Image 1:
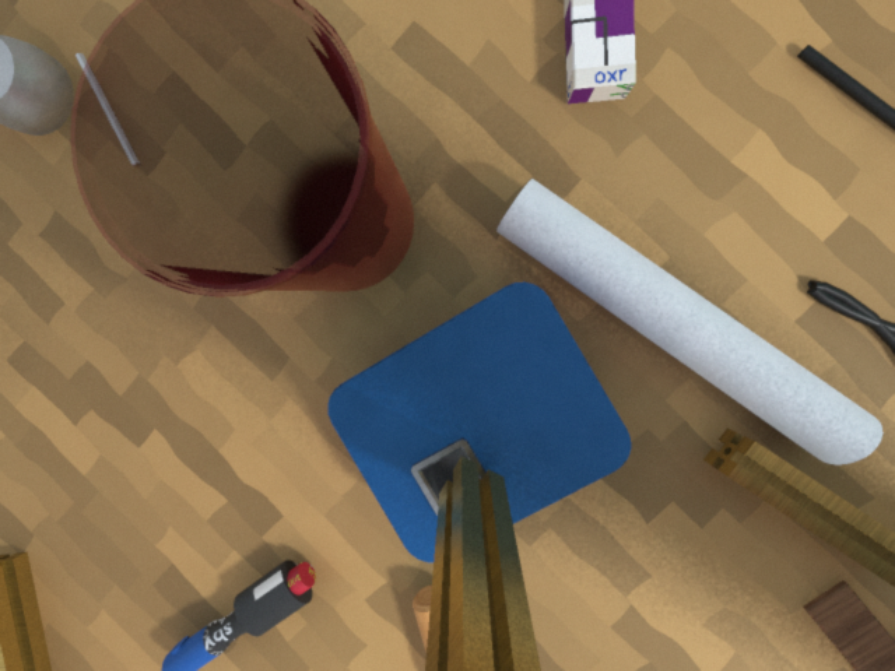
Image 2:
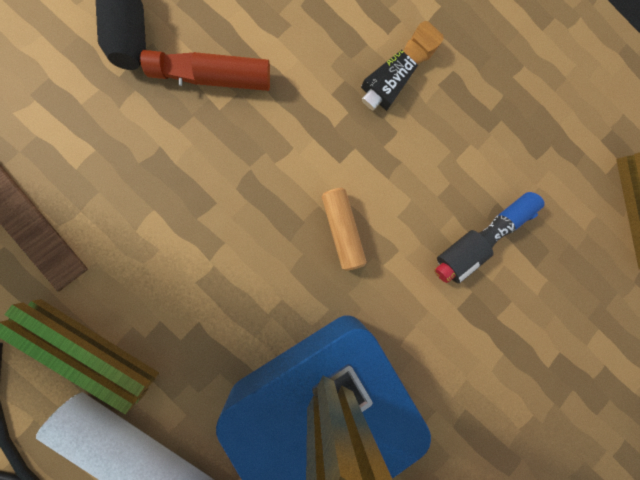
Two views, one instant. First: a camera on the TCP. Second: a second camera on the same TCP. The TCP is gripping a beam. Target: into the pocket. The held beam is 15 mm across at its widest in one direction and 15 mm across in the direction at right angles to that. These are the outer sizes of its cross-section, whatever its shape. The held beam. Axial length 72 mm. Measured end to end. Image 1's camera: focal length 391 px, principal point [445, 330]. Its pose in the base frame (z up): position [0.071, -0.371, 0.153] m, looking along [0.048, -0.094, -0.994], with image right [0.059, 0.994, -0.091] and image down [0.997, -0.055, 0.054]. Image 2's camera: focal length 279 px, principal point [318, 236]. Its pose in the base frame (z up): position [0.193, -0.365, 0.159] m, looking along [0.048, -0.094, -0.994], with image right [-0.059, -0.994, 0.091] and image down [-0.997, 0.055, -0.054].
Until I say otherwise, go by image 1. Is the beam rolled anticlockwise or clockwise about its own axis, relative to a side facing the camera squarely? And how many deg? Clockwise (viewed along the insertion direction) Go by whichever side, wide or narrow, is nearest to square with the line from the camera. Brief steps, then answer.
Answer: Across its tip, its midline runs from [450, 475] to [492, 495]
Square to the camera, that would run from [447, 486] to [495, 484]
So it's rolled about 31° clockwise
Answer: Clockwise, 31°

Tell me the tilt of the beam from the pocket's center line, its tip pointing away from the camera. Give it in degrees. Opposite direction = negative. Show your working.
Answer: If it were straight, the beam would be seen about 25° from end-on
It's seen about 34° from end-on
Its rear end leans 34 - 25 = 9° further from the camera, so its tip points nearer to the camera
Answer: -9

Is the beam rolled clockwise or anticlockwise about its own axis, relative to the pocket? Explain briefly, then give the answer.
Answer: Across its tip, its midline runs from [450, 475] to [492, 495]
Matched to the pocket, that would run from [459, 466] to [483, 503]
So it's rolled about 31° anticlockwise
Answer: Anticlockwise

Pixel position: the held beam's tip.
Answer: [471, 485]

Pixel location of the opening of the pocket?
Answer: [453, 481]

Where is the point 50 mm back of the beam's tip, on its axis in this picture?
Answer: [479, 640]

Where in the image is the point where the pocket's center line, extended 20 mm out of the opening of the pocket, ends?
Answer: [447, 513]

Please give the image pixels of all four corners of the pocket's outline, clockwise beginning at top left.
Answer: [420, 471], [461, 449], [485, 490], [444, 512]

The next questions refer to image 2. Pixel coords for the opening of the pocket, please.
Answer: [342, 397]

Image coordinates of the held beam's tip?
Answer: [330, 399]

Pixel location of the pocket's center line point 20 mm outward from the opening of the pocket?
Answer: [351, 424]

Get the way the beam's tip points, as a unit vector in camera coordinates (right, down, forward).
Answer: [-0.03, 0.21, 0.98]

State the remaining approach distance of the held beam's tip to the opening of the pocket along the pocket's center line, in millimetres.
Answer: 1.9 mm

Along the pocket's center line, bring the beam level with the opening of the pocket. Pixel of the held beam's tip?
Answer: [329, 397]

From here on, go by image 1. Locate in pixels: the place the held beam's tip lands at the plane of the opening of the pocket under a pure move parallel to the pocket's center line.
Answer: [471, 482]

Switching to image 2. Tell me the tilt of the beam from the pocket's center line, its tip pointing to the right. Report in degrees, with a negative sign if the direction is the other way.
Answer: 1

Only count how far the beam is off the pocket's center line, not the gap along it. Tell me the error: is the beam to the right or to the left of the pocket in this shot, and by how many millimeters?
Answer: To the left, 5.6 millimeters

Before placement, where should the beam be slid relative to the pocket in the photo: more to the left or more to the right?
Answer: It should be slid more to the right.
